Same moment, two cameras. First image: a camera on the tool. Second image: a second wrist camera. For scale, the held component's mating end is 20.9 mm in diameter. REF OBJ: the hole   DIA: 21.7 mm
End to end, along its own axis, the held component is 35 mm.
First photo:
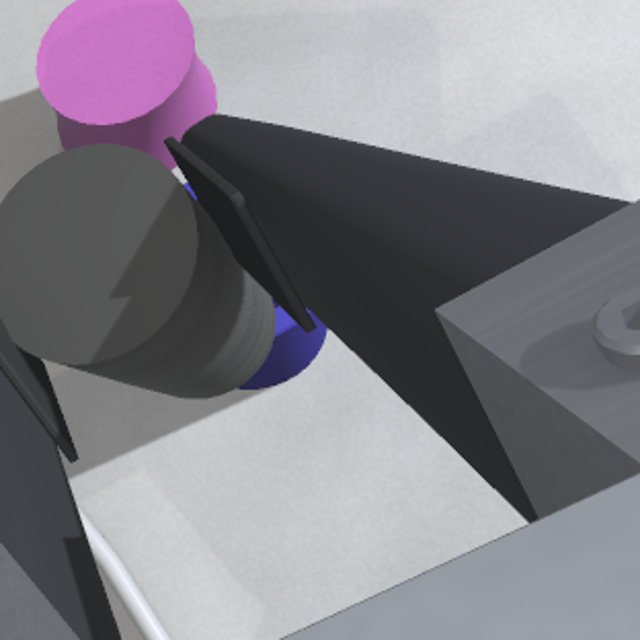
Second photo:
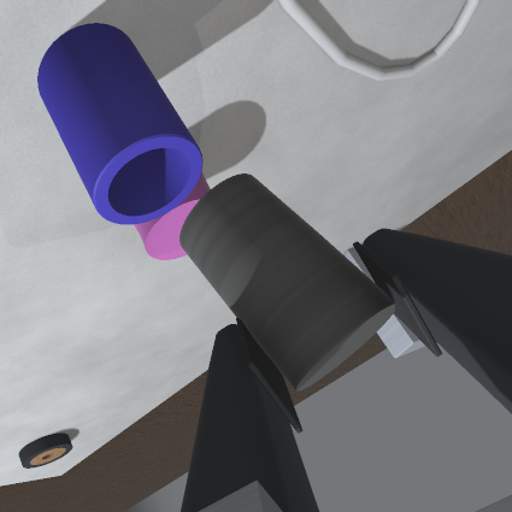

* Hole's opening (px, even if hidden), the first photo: (230, 254)
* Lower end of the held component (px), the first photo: (195, 324)
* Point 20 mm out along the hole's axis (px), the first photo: (219, 211)
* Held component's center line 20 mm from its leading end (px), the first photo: (138, 288)
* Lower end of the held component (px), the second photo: (219, 214)
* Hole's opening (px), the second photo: (150, 184)
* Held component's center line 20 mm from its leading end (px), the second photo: (287, 286)
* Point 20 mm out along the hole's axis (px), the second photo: (185, 247)
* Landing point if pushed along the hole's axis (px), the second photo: (163, 123)
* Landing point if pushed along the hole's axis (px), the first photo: (214, 364)

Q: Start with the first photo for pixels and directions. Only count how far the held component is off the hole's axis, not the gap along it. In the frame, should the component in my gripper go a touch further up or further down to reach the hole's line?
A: up

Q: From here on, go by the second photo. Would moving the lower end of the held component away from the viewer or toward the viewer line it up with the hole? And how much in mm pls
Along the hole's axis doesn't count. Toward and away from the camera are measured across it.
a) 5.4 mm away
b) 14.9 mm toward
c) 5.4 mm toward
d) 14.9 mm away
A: d
